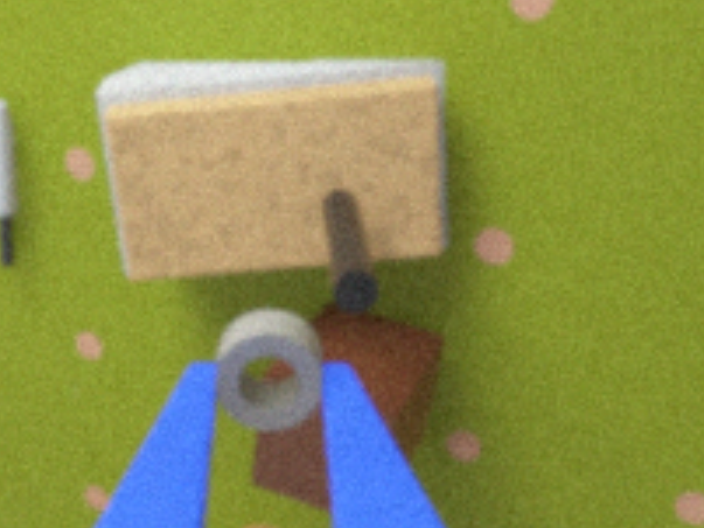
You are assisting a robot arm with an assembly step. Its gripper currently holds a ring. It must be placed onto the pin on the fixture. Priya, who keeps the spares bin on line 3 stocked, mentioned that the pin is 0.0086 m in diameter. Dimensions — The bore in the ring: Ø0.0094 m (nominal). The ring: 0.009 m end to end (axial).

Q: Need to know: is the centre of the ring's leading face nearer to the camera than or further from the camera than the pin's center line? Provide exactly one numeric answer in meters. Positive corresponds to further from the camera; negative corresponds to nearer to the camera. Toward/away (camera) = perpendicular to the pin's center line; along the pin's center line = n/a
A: -0.0043

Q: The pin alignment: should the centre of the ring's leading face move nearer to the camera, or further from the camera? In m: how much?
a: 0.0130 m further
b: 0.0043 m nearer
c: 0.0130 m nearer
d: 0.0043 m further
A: d

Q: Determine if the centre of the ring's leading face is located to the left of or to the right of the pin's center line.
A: Left

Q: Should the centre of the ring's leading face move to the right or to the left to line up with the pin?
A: Right

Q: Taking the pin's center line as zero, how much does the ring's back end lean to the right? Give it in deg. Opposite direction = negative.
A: -2

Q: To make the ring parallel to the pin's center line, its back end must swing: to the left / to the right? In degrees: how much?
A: Right, 2 deg
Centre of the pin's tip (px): [356, 291]
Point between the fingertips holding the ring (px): [269, 372]
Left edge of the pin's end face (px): [333, 294]
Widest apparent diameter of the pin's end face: 46 px
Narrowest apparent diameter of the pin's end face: 41 px
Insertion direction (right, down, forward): [0.00, -0.42, 0.91]
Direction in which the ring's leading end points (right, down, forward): [0.04, -0.41, 0.91]
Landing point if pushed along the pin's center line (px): [270, 279]
